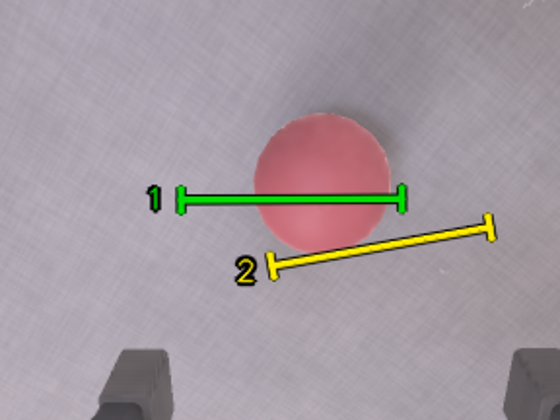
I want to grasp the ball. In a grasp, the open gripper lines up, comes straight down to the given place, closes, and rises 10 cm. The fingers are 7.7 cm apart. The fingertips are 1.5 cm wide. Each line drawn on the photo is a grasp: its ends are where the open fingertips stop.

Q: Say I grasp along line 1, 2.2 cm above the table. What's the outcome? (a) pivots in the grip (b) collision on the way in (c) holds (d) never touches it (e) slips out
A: c
